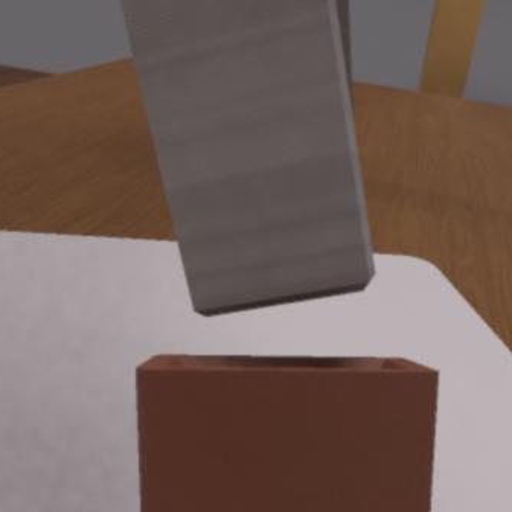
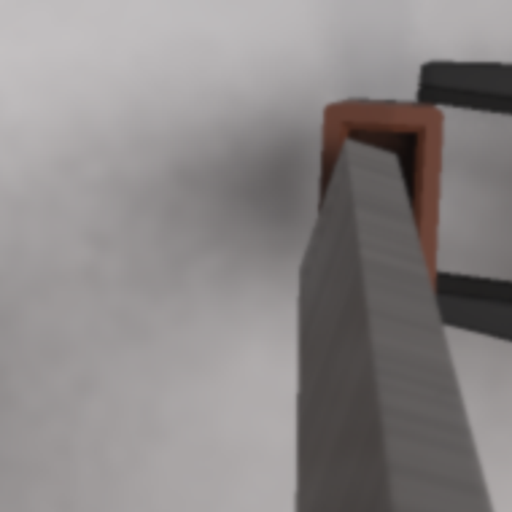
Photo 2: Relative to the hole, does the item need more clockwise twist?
No.
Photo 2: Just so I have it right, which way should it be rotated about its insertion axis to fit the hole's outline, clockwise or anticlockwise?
Anticlockwise
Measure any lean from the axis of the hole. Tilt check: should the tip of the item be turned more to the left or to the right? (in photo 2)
right
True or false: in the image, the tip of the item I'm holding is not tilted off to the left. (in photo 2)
False
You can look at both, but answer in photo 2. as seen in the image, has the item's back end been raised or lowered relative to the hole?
it's been lowered.
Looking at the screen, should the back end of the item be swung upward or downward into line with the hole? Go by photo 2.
upward
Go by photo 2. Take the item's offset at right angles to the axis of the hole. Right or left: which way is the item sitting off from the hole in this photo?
left
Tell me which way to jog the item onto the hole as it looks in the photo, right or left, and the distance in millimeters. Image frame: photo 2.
Right, 3 millimeters
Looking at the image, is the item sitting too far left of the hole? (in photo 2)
Yes
